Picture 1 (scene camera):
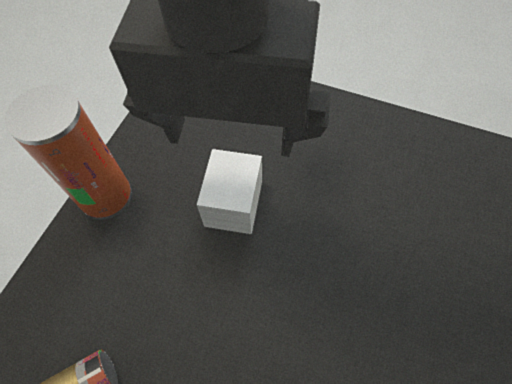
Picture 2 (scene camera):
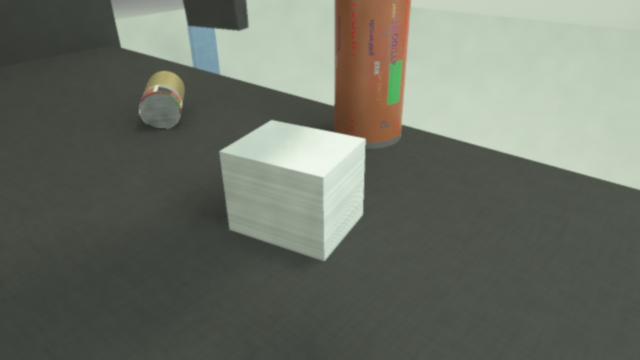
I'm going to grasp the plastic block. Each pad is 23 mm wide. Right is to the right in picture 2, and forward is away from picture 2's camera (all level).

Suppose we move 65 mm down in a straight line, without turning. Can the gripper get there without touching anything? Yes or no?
Yes
